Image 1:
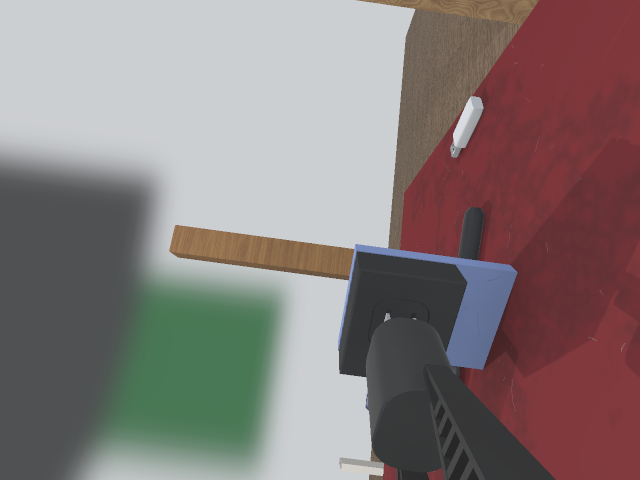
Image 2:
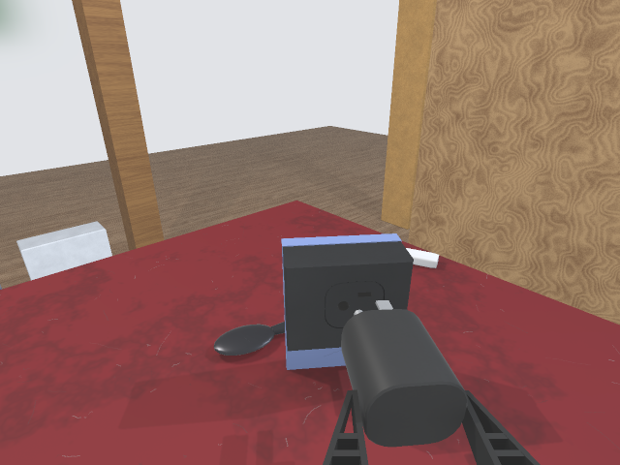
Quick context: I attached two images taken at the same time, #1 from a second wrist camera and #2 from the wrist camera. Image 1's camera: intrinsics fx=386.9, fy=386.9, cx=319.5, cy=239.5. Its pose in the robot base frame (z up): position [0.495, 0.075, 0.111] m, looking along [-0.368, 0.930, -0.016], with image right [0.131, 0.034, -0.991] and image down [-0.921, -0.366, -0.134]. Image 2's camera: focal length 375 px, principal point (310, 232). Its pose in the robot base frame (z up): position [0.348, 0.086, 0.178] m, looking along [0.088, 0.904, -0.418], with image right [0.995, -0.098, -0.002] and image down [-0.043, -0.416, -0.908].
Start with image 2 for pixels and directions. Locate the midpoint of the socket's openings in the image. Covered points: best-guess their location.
(354, 305)
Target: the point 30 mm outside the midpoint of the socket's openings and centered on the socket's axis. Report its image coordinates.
(368, 345)
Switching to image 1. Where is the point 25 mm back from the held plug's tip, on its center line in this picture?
(404, 363)
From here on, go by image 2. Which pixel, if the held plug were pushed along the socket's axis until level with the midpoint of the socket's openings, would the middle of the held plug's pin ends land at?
(364, 299)
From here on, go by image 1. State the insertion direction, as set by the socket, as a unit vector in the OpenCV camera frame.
[0.03, -0.37, 0.93]
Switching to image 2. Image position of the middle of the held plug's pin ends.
(370, 312)
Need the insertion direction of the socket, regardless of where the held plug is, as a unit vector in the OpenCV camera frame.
[-0.10, -0.42, 0.90]
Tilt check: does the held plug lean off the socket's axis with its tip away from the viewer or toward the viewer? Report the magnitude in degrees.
1° away
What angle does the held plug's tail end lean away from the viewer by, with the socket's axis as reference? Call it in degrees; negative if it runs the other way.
-1
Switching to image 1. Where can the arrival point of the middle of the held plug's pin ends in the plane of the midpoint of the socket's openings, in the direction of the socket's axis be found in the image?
(393, 316)
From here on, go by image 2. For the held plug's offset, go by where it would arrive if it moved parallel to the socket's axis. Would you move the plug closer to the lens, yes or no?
No
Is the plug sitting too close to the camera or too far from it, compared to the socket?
Too close
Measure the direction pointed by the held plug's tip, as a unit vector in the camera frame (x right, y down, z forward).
[-0.11, -0.39, 0.91]
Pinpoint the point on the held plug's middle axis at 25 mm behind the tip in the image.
(385, 346)
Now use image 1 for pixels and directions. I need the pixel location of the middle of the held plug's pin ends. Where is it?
(396, 329)
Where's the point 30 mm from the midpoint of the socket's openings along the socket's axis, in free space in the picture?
(408, 365)
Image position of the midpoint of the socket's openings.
(398, 326)
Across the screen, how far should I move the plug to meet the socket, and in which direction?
1.1 mm to the right
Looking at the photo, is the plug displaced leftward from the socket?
Yes
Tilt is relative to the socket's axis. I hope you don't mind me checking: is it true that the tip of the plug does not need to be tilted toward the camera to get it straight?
No
